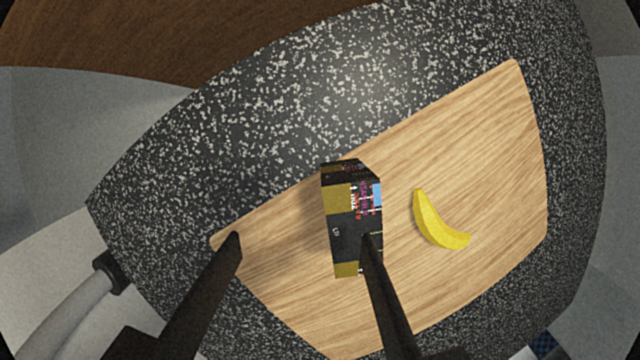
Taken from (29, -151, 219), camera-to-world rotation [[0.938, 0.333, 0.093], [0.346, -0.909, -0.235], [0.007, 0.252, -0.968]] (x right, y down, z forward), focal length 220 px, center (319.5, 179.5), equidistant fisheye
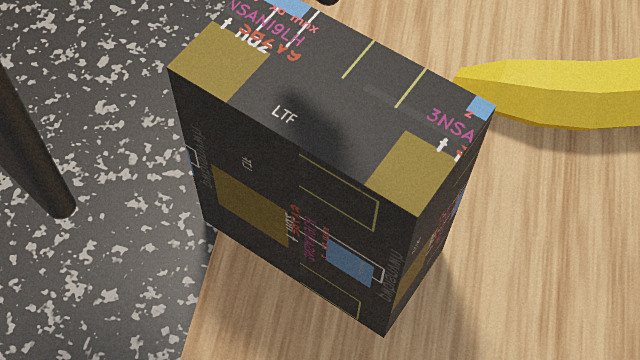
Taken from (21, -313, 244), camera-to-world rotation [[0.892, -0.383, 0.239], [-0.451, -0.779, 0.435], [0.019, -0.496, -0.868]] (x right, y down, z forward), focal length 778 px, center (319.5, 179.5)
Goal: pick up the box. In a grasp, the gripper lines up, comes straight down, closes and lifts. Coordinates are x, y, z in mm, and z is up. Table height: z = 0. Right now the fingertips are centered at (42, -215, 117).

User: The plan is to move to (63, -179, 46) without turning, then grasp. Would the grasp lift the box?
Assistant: Yes

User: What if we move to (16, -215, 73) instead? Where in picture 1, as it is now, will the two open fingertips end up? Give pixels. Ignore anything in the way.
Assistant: (228, 202) and (316, 204)

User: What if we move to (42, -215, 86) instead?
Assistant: (255, 222) and (352, 223)

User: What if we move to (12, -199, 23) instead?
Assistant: (248, 167) and (318, 167)

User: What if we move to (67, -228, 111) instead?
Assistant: (278, 270) and (385, 268)
